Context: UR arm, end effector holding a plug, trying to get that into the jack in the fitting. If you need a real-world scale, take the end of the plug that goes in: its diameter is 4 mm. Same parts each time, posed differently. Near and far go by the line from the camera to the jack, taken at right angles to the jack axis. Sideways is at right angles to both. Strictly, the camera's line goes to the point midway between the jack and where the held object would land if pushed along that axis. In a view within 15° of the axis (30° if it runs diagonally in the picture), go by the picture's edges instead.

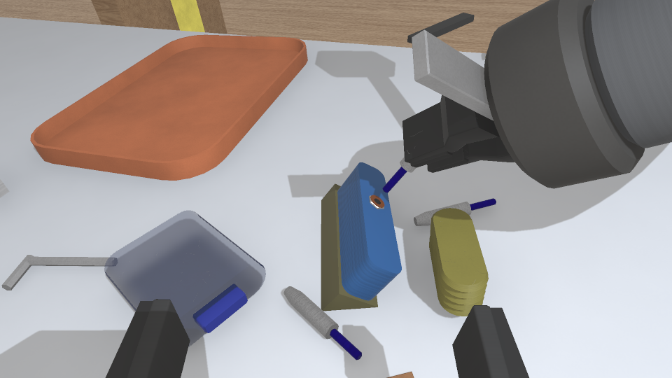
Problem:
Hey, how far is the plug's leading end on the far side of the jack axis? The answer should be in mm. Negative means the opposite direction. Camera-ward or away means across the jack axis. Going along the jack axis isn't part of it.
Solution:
-1.4
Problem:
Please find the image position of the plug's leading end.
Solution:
[384, 190]

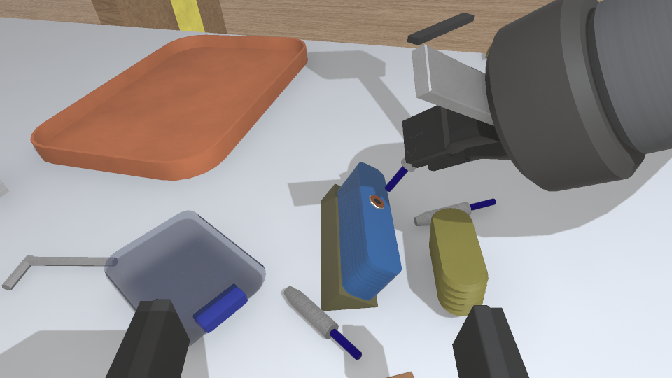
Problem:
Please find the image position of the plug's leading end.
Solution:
[387, 189]

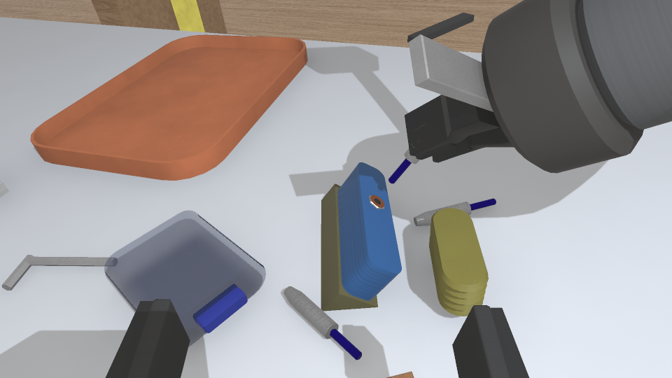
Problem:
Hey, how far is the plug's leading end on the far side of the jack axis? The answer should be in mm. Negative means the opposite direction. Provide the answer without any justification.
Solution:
6.8
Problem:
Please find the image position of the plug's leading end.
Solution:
[390, 181]

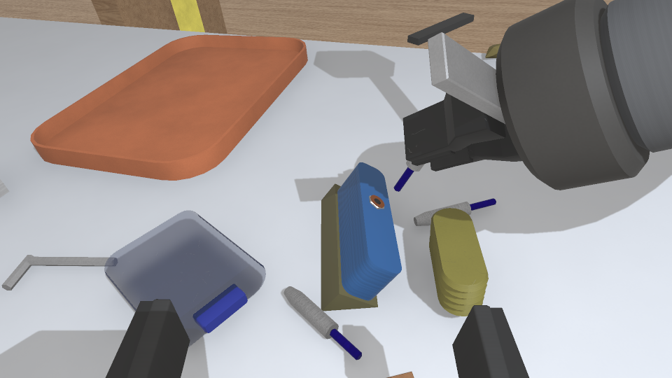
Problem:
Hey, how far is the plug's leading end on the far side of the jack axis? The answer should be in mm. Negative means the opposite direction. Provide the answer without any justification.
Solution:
4.5
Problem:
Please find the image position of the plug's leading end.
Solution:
[396, 189]

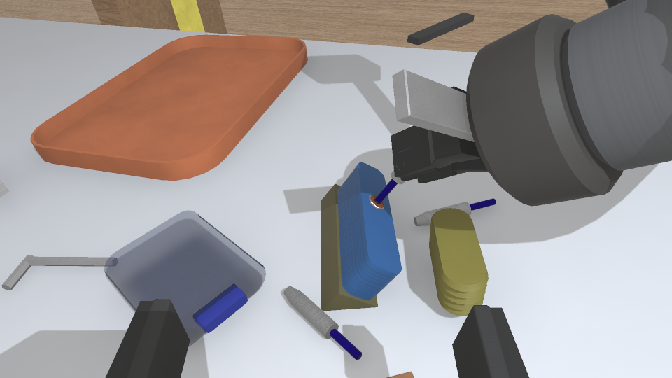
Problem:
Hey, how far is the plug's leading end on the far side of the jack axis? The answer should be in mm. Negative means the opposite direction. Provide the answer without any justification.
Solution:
0.0
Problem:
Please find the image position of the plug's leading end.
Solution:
[377, 201]

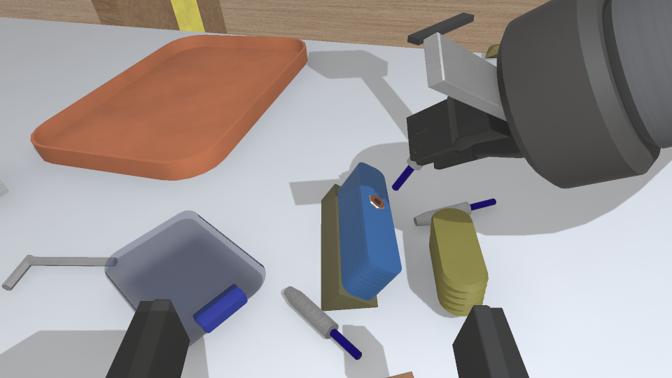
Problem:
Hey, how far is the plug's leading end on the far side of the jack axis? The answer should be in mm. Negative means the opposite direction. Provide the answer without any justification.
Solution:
-1.2
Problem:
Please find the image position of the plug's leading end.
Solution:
[394, 188]

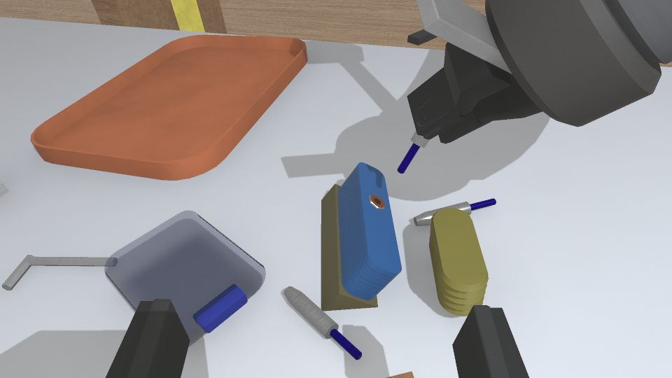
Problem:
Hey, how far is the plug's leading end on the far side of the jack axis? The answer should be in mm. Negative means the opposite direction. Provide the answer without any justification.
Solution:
0.5
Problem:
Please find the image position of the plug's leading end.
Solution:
[399, 172]

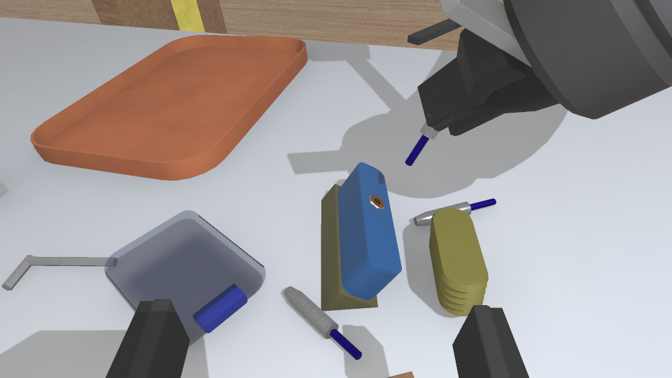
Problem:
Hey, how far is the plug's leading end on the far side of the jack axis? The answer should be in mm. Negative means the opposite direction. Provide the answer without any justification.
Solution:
1.0
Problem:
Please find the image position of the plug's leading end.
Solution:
[407, 164]
